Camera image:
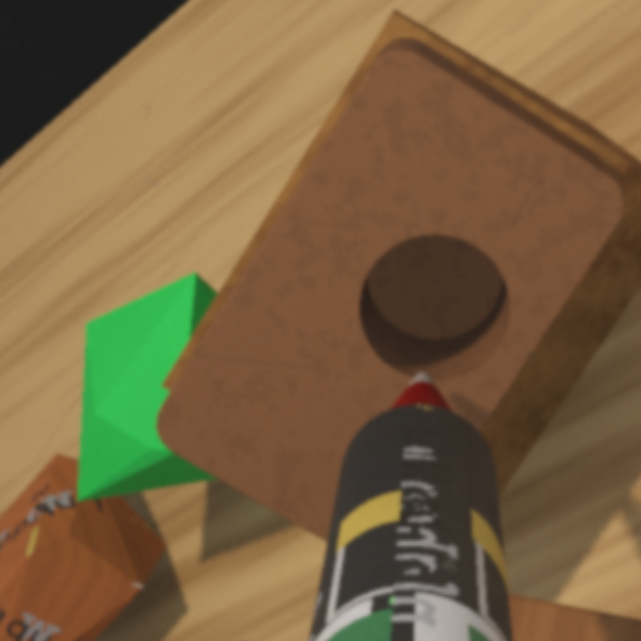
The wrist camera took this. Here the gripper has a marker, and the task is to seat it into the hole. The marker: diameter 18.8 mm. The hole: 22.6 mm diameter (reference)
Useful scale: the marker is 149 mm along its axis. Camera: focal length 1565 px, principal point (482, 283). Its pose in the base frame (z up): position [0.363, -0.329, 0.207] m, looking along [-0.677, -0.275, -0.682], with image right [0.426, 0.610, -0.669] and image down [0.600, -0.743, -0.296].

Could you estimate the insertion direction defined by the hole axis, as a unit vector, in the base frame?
[-0.80, -0.12, -0.58]
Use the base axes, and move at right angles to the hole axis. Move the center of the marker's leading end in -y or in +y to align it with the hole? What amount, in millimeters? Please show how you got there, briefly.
Move right ≈ 1.8 mm, along [0.40, 0.61, -0.68]
Move down in the image ≈ -9.7 mm, along [0.44, -0.79, -0.44]
y: 1.8 × 0.61 + -9.7 × -0.79 = 8.8 mm
=> +y, 8.8 mm
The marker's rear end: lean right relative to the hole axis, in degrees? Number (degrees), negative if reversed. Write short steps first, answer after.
Leading end at (422, 378)
50 mm back along its center line: (417, 495)
If it were straight, that would be at (418, 497)
The difference has a component of 0.7 px left
At about 8.53 px/mm, that's 0.7 / 8.53 = 0.1 mm
Its rear end leans asin(0.1 / 50) = 0° that way
=> 0
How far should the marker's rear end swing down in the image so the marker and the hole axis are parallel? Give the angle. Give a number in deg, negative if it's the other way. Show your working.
Leading end at (422, 378)
50 mm back along its center line: (417, 495)
If it were straight, that would be at (418, 497)
The difference has a component of 1.5 px up in the image
At about 8.07 px/mm, that's 1.5 / 8.07 = 0.2 mm
Its rear end leans asin(0.2 / 50) = 0° that way
=> 0
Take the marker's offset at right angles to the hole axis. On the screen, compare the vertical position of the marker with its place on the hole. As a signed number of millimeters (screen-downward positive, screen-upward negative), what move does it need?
-9.7 mm
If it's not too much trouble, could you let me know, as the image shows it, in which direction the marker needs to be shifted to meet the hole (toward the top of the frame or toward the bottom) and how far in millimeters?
Toward the top of the frame, 9.7 mm
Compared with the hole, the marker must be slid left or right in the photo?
Right
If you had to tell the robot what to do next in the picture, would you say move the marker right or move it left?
I'd say move it right.
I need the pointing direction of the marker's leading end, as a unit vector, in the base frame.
[-0.80, -0.12, -0.59]
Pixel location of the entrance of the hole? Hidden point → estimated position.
(434, 308)
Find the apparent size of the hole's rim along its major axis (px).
151 px
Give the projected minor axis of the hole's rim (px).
146 px
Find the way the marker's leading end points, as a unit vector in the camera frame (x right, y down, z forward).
[-0.03, -0.22, 0.98]
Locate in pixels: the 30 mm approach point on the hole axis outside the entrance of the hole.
(434, 362)
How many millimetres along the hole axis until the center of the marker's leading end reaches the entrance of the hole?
Can't tell exactly from nearly end-on: roughly 0 to 13 mm. A side view would settle it.
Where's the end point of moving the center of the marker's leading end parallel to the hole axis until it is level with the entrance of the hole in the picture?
(423, 370)
